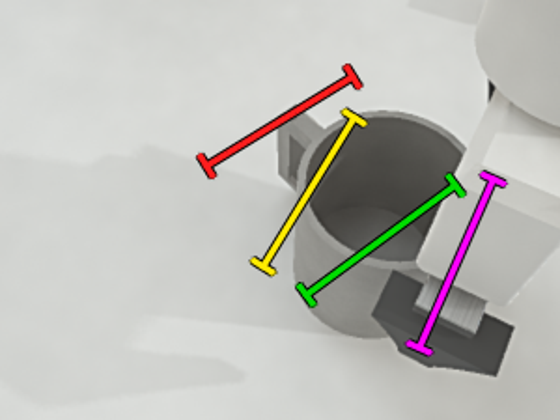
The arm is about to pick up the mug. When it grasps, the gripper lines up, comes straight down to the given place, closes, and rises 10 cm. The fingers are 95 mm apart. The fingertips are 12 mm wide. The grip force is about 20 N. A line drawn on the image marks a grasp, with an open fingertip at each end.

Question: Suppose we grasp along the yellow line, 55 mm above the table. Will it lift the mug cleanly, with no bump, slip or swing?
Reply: Yes
